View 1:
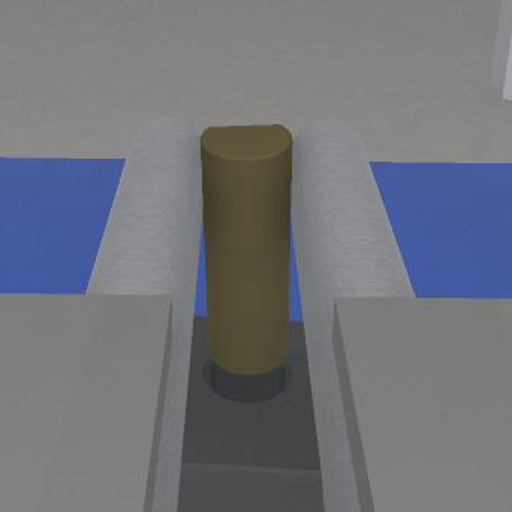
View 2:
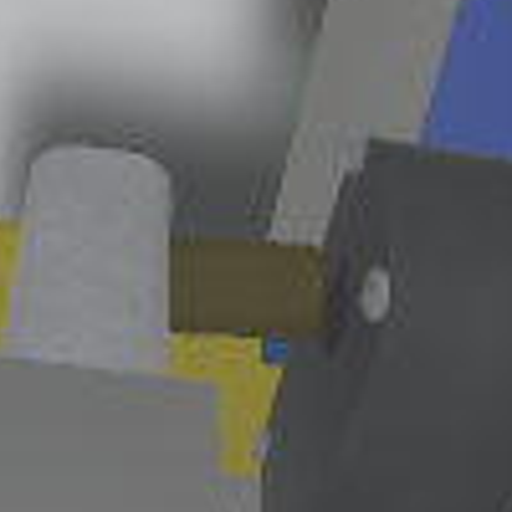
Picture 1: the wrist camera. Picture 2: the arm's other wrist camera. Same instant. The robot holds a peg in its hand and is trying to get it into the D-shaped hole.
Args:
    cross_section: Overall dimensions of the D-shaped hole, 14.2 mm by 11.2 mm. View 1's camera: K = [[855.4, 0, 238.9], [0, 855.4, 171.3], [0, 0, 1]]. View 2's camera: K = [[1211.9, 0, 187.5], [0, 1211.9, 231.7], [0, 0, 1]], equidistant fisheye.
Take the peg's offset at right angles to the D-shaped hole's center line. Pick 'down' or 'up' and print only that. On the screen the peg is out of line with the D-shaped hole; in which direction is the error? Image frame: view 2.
up

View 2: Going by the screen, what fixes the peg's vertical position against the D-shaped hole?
Bring it lower

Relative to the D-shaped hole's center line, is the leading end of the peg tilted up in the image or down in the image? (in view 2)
up

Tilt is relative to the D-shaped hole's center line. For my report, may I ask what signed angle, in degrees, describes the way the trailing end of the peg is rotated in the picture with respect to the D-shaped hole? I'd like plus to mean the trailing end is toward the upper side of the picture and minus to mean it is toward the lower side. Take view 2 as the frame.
-4°

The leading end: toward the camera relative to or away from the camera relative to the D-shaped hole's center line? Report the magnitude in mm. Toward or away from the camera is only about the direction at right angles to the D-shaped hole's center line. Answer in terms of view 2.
away, 2.0 mm

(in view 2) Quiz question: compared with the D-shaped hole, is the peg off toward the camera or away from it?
Away from it

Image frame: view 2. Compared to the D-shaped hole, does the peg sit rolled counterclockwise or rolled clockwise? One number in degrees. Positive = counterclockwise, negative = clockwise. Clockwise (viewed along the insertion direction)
7
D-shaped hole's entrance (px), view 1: (247, 372)
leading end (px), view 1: (248, 348)
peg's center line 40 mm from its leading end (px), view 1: (246, 146)
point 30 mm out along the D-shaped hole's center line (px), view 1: (250, 219)
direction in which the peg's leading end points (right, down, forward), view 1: [0.01, 0.87, 0.49]
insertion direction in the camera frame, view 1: [-0.01, 0.91, 0.41]
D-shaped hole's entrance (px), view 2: (334, 306)
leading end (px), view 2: (311, 291)
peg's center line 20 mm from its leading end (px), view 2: (175, 284)
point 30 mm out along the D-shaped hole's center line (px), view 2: (127, 280)
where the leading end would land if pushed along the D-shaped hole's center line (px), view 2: (332, 294)
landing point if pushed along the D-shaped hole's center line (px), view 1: (247, 363)
